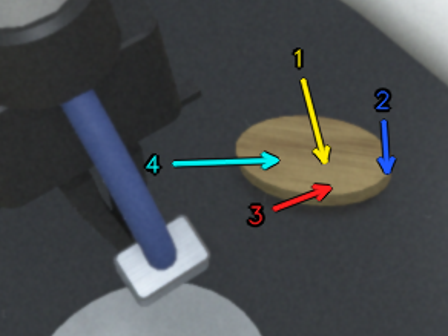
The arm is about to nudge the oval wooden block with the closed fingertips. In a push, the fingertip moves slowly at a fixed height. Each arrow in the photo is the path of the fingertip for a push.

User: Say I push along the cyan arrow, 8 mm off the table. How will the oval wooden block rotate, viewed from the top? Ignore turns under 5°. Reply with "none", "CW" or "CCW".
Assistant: none
